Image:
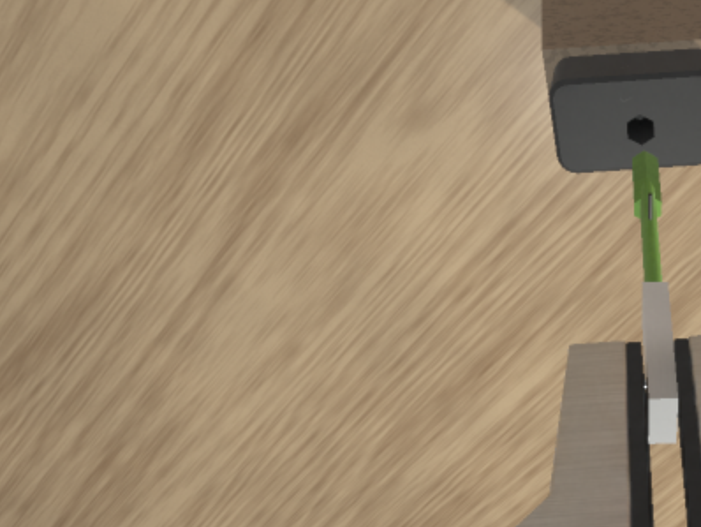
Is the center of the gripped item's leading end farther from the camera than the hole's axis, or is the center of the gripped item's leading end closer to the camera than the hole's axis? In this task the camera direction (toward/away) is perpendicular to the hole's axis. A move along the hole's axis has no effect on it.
farther
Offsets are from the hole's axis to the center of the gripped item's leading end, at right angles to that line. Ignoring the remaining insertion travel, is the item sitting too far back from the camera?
Yes.
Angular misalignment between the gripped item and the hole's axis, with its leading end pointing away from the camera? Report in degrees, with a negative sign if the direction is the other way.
-9
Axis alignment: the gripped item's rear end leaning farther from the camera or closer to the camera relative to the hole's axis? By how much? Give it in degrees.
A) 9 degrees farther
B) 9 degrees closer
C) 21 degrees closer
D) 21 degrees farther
A
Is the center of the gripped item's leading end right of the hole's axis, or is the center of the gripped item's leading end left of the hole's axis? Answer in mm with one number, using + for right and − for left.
0
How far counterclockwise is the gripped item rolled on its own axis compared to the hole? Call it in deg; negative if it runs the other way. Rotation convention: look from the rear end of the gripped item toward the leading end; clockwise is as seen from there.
-4
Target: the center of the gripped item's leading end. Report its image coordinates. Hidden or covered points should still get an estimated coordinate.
(644, 156)
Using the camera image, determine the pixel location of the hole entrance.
(640, 129)
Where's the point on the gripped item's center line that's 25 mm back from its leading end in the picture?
(649, 224)
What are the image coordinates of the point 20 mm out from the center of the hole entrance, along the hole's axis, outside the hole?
(642, 163)
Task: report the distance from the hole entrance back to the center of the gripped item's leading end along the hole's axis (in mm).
12
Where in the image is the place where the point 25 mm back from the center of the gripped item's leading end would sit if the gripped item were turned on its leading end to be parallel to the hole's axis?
(647, 205)
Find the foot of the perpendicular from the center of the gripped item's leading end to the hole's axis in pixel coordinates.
(641, 149)
